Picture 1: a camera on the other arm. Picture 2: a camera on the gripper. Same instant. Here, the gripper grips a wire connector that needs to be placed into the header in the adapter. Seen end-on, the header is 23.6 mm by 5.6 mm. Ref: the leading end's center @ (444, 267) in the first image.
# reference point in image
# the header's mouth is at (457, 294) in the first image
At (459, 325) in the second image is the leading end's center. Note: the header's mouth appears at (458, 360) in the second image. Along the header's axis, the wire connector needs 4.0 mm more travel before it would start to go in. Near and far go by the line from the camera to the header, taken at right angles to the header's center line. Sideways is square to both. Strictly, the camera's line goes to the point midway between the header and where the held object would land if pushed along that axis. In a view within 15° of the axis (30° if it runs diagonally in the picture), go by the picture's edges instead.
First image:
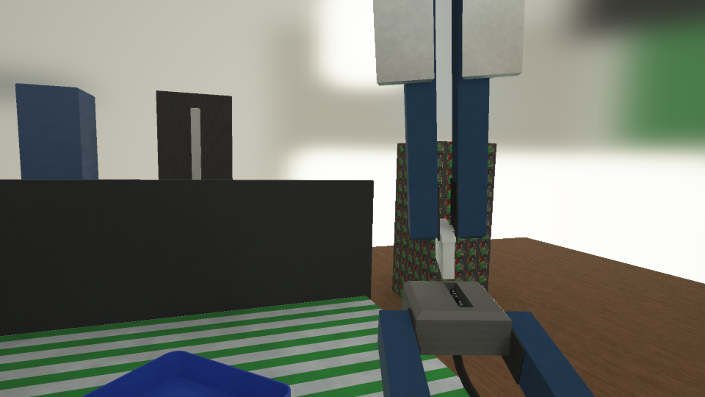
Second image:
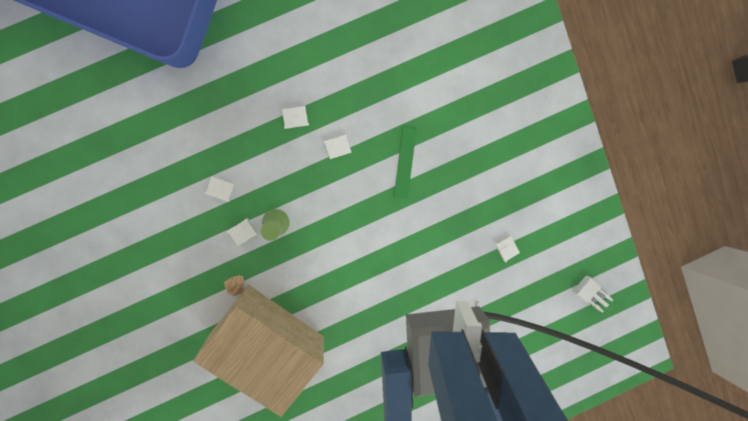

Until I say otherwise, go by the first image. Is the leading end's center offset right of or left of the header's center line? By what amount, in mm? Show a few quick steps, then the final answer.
Leading end at (444, 267), header at (457, 294)
Gap along the axis ≈ 4.0 mm
Pushed straight in, it lands at (444, 276)
Its miss has a component of 14.5 px left
Scale that way ≈ 2.45 px/mm
Offset = 14.5 / 2.45 = 5.9 mm
=> Left, 5.9 mm
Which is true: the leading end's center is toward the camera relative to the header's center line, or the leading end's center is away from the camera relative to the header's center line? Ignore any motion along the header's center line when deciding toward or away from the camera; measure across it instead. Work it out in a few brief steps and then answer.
The first image: leading end at (444, 267), header at (457, 294)
The second image: leading end at (459, 325), header at (458, 360)
Let g be the gap along the axis, d the offset away from the first image's camera, and s the offset to the right in the first image
s ≈ -5.9 mm
In the first image it looks 10.6 mm out along the axis: 0.92 g + 0.39 d + 0.01 s = 10.6
In the second image it looks -11.6 mm out along the axis: 0.6 g - 0.61 d + 0.51 s = -11.6
Solving: g = 4.0 mm, d = 18.0 mm
=> Away
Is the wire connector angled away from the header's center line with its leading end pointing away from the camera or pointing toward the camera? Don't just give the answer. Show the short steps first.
If it were straight, the wire connector would be seen about 71° from end-on
It's seen about 65° from end-on
Its tail end leans 71 - 65 = 6° toward the camera, so its leading end points away from the camera
=> Away
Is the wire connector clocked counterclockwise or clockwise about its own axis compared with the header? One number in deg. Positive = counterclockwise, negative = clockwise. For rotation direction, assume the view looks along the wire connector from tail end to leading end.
-5
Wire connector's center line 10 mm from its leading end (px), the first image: (444, 246)
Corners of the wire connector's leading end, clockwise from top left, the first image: (435, 257), (446, 257), (454, 279), (442, 279)
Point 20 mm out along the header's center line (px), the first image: (460, 245)
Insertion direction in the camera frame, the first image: [-0.02, 0.98, 0.18]
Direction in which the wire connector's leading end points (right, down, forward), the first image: [0.07, 0.96, 0.25]
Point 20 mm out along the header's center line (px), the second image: (474, 389)
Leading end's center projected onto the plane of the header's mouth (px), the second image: (456, 320)
